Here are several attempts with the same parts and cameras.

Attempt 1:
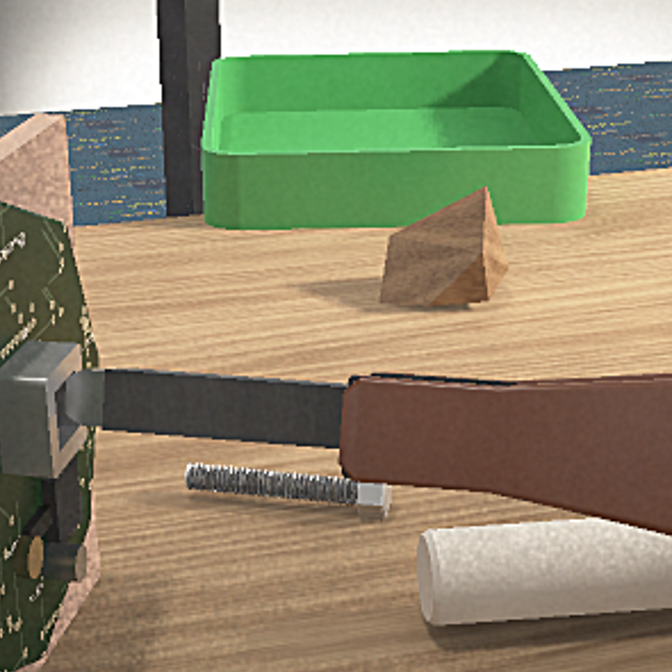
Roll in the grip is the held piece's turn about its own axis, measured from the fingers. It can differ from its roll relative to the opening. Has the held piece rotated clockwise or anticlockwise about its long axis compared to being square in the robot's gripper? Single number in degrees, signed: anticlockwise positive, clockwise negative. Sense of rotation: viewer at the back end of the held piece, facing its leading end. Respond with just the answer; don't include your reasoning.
0

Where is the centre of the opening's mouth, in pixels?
(67, 410)

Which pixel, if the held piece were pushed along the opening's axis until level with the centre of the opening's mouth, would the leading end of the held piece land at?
(66, 394)

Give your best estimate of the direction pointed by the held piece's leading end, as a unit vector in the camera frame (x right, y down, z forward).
[-0.98, -0.09, 0.19]

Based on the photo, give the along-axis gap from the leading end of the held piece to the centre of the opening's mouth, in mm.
0.7 mm

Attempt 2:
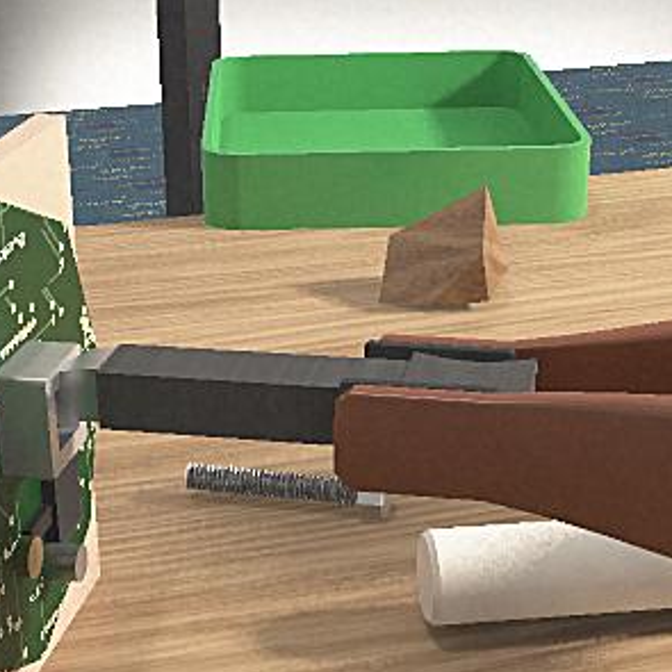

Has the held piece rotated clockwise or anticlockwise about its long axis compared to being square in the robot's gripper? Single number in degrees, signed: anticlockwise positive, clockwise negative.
6

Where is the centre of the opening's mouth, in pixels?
(67, 410)

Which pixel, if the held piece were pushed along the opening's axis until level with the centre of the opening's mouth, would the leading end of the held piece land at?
(64, 382)

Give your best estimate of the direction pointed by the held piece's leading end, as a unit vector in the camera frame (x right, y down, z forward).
[-0.98, -0.08, 0.21]

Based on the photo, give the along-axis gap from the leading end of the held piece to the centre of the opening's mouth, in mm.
0.2 mm

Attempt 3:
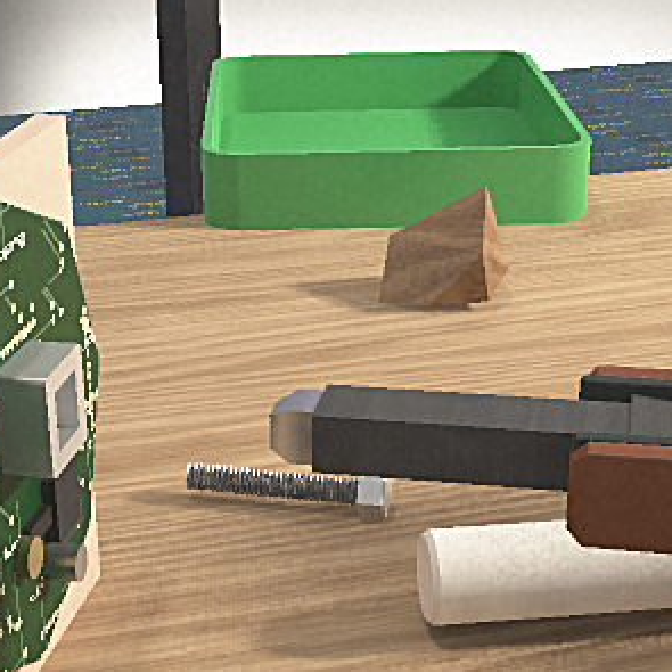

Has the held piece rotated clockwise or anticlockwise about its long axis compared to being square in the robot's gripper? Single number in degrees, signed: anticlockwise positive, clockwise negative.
0

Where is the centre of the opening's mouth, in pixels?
(67, 410)

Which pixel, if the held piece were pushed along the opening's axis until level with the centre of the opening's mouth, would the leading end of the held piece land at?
(67, 410)

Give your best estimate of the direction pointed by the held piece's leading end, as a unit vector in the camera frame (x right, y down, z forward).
[-0.98, -0.08, 0.21]

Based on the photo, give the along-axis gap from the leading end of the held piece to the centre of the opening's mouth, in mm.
27.7 mm

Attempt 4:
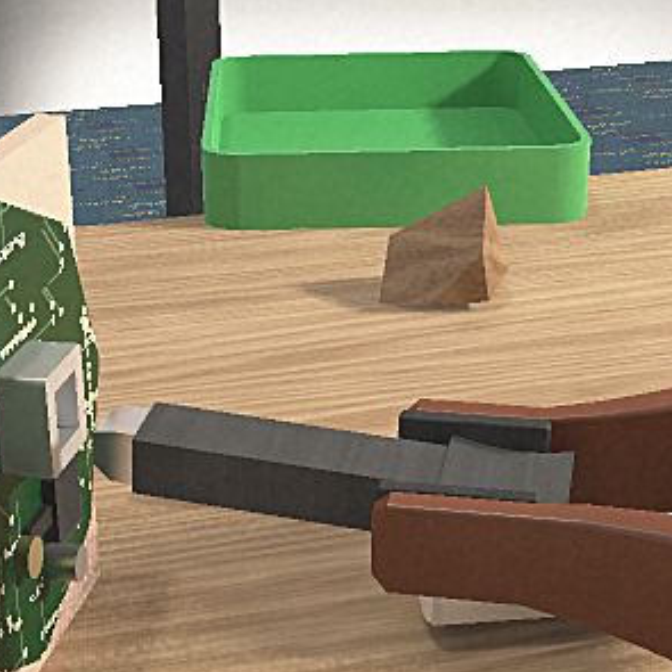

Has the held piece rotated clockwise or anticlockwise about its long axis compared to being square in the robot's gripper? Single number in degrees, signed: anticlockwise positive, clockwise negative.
0

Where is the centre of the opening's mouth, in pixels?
(67, 410)

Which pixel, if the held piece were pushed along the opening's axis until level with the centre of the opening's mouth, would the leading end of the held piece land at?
(56, 436)

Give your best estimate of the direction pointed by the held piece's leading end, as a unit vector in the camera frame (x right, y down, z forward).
[-0.97, -0.16, 0.16]

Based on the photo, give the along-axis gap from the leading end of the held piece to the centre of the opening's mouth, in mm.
5.6 mm

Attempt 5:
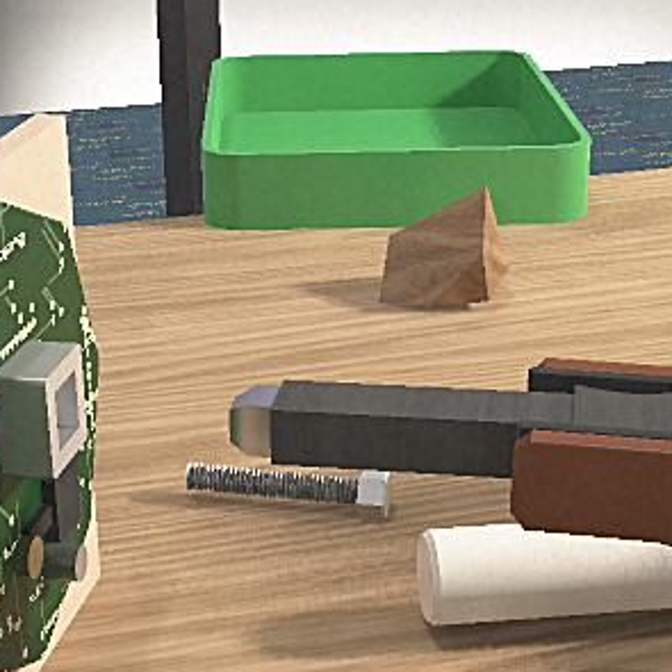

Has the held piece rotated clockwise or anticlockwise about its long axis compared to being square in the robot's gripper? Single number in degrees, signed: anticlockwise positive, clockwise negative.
0

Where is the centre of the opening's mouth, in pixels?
(67, 410)

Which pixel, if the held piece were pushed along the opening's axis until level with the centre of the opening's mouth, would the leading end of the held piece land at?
(84, 408)

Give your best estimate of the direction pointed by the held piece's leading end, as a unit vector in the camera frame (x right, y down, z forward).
[-0.98, -0.07, 0.18]

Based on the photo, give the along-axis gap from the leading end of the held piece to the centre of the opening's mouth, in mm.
20.7 mm

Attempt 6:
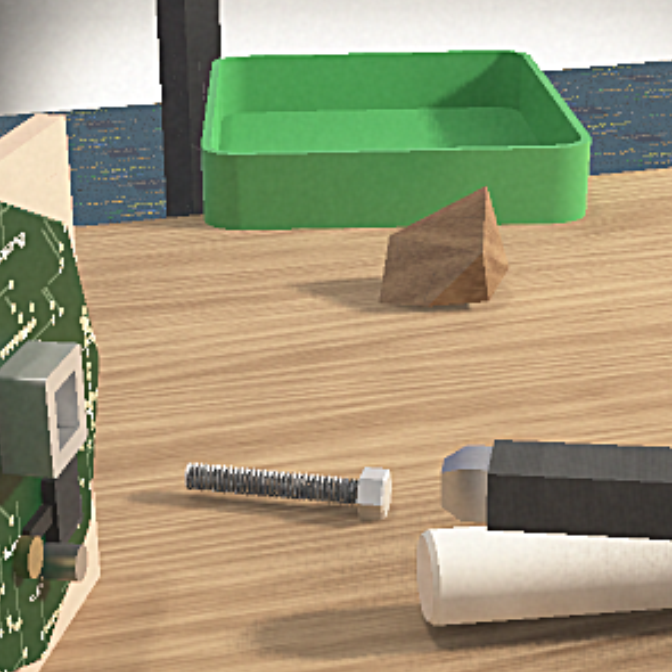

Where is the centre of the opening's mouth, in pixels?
(67, 410)

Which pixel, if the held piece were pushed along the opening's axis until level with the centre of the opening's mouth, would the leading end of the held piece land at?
(71, 454)

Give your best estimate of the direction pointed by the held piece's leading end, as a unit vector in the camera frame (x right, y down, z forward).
[-0.98, -0.06, 0.20]

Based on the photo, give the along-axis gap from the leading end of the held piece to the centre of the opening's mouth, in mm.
49.5 mm

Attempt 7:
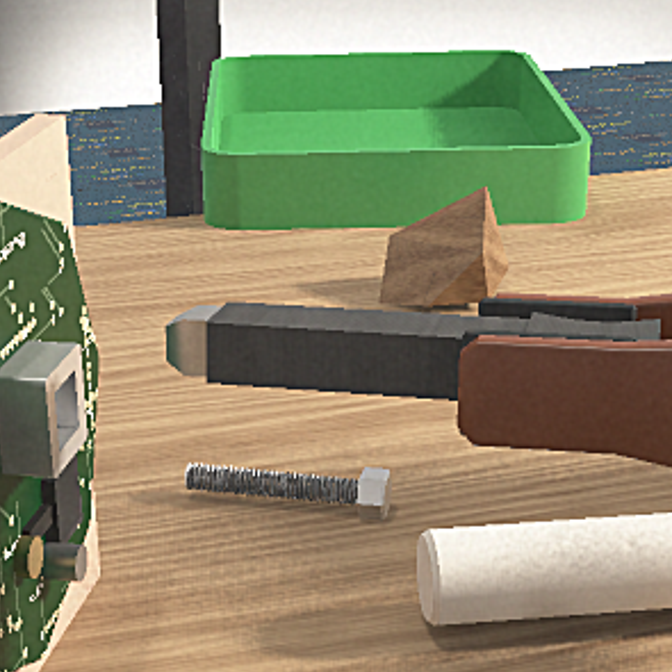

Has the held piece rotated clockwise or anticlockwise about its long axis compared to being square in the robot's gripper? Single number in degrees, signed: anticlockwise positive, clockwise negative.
3

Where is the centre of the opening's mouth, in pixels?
(67, 410)

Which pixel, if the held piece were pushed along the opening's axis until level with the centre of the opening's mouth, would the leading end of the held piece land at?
(60, 332)

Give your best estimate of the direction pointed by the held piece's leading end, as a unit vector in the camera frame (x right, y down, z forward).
[-0.97, -0.09, 0.22]

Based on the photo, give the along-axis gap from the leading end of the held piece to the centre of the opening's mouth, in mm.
14.7 mm
